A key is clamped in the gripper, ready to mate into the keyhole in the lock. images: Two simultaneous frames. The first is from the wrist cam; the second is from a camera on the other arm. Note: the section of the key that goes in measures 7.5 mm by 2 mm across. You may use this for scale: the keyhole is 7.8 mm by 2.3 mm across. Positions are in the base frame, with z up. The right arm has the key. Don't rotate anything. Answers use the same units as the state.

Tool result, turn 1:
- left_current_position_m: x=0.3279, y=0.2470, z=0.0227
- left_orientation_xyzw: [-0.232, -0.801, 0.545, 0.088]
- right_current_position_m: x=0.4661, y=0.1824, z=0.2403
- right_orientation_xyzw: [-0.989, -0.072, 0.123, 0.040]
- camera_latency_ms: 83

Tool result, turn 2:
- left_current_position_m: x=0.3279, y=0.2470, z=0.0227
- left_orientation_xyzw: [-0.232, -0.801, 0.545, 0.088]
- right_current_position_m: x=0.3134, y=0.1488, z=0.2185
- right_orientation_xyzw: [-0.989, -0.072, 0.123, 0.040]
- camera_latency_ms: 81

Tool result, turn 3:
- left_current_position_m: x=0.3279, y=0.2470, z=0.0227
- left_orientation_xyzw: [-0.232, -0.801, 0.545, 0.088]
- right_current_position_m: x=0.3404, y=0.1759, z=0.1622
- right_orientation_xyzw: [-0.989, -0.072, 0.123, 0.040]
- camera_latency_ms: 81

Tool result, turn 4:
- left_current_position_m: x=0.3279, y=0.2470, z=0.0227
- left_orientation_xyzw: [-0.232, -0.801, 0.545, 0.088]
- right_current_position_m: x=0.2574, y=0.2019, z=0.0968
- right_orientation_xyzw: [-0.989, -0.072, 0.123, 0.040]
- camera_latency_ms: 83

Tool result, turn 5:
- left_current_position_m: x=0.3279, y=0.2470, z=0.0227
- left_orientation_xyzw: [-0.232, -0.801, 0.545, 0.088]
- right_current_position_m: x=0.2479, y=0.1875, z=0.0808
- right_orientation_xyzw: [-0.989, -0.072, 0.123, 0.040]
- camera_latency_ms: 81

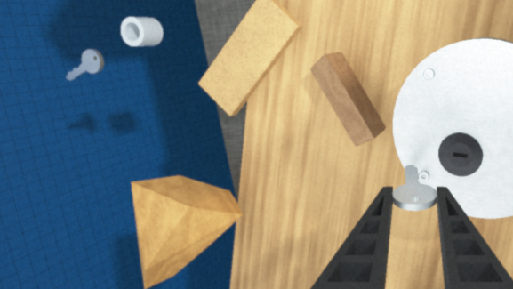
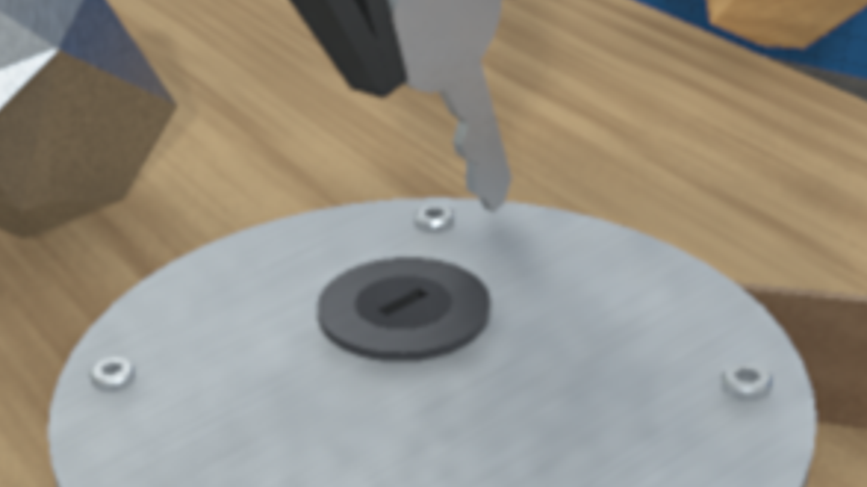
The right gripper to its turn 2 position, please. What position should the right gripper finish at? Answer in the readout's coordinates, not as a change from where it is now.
x=0.3134, y=0.1488, z=0.2185

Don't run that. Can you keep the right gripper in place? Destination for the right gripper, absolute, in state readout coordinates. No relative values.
x=0.2479, y=0.1875, z=0.0808

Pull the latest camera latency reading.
81 ms
